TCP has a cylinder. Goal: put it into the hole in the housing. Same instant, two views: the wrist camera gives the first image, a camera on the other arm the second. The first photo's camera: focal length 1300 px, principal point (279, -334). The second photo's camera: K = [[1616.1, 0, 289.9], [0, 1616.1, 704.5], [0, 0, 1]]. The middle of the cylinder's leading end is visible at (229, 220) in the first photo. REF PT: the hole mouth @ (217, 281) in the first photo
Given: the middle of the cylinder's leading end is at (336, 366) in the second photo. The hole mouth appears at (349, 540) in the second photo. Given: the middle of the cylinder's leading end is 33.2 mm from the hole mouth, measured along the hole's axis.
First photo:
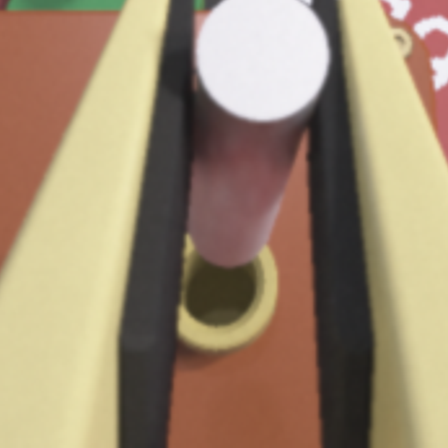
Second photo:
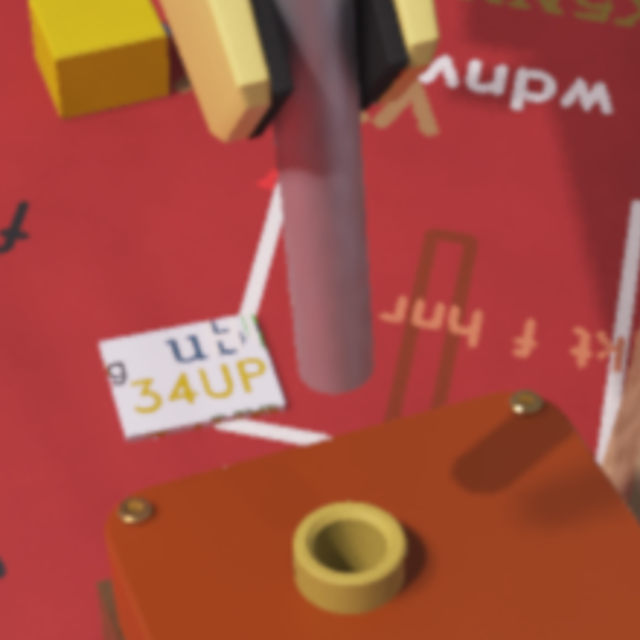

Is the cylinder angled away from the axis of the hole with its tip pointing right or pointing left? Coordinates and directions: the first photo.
Left
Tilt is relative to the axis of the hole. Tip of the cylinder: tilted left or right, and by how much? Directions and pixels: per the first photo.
Left by 4°
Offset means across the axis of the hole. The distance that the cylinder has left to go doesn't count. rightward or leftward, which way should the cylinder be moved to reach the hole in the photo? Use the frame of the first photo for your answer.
leftward
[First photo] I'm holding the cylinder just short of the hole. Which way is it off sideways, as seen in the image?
Right.
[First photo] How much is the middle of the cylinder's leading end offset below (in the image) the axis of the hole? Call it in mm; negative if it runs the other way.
-1
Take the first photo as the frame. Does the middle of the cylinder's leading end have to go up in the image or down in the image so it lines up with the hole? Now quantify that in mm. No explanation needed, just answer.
Down, 1 mm
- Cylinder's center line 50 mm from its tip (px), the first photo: (255, 87)
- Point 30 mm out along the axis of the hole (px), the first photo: (207, 236)
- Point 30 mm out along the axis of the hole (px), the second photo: (352, 375)
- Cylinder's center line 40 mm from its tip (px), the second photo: (312, 71)
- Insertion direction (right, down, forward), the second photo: [0.02, 0.60, 0.80]
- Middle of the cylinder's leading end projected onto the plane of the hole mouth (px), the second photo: (335, 551)
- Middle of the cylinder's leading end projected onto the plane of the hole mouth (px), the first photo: (236, 272)
